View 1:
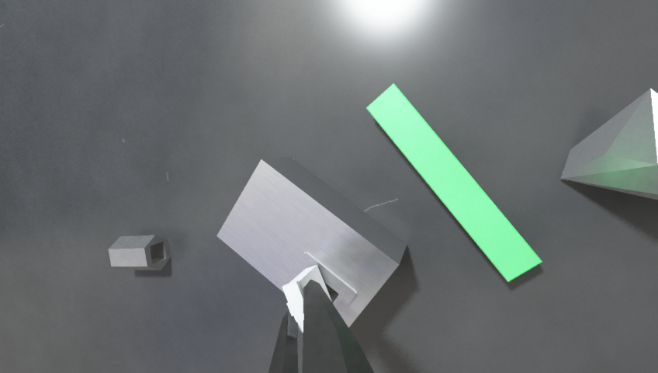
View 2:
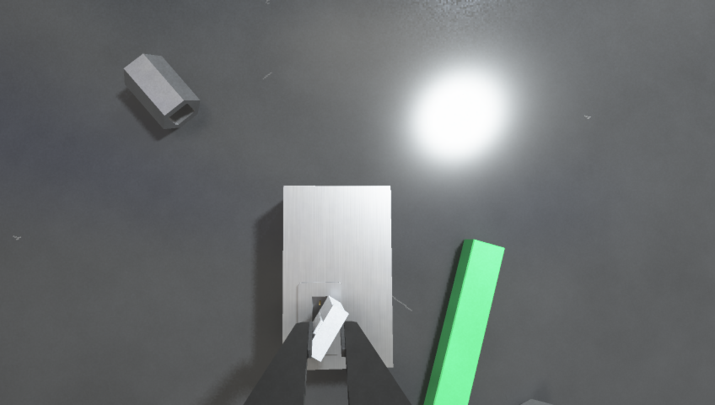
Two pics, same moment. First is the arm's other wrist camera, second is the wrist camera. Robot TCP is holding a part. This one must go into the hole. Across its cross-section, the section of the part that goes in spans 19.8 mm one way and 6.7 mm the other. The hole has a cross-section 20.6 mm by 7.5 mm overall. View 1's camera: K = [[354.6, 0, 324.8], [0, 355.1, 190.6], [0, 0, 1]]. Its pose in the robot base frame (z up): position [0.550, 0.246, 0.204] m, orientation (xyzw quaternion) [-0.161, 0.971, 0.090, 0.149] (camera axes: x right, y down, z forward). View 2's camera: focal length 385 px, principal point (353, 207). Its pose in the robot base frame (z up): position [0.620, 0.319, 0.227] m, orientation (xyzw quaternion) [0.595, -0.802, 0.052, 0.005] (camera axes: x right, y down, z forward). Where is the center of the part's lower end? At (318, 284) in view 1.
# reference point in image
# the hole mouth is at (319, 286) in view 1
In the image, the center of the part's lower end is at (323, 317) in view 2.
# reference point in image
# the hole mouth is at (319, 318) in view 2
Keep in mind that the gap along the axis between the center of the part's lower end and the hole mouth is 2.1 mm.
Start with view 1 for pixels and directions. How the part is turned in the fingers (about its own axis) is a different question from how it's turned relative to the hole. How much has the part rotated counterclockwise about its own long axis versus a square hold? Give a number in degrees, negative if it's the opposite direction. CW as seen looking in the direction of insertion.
-32

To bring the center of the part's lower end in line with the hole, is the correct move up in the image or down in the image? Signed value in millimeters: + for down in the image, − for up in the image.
1.9

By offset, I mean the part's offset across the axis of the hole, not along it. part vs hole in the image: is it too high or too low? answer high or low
high

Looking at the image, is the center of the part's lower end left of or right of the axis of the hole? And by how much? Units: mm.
0.4 mm right

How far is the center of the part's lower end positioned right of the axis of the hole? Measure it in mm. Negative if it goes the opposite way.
0.4

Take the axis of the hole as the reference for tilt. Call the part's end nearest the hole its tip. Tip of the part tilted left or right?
Left

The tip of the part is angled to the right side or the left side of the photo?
It is angled to the left side.

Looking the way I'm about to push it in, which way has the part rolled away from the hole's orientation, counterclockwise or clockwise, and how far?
Clockwise, 32°.

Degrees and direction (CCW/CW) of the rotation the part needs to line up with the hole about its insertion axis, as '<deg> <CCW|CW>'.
32 CCW

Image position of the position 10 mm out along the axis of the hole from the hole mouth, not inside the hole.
(312, 294)

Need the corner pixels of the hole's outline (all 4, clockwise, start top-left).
(307, 268), (339, 294), (331, 304), (300, 279)

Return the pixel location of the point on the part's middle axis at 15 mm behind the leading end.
(309, 295)

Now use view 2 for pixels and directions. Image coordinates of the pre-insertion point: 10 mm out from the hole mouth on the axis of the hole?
(319, 323)

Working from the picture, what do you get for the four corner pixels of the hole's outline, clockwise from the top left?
(311, 296), (327, 296), (327, 340), (311, 340)

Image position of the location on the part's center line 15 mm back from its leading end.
(325, 324)

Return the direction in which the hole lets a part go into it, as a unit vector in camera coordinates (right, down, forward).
[-0.07, 0.08, 0.99]

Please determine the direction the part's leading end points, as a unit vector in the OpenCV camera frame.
[-0.13, 0.07, 0.99]

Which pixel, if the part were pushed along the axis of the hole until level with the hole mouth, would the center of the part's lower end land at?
(323, 316)

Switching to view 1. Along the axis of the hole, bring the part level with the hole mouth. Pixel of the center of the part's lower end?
(320, 283)
